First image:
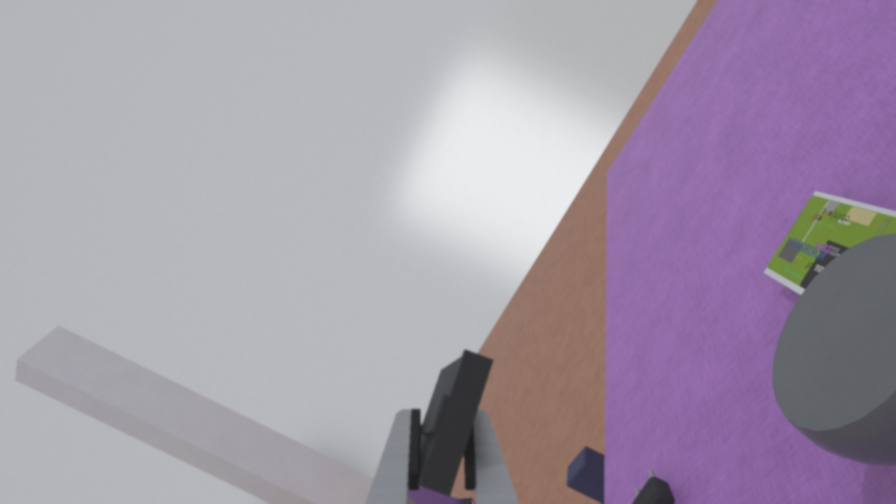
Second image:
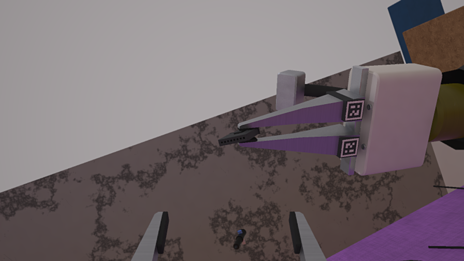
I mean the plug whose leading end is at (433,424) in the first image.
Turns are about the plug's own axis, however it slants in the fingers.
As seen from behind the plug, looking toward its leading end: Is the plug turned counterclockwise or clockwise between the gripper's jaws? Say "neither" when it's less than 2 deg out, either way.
Clockwise
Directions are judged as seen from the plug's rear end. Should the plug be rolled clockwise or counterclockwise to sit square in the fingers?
Counterclockwise
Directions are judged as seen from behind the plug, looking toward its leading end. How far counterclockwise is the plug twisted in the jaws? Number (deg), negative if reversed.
-19
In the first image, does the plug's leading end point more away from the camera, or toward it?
Away
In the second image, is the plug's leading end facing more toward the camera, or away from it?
Toward
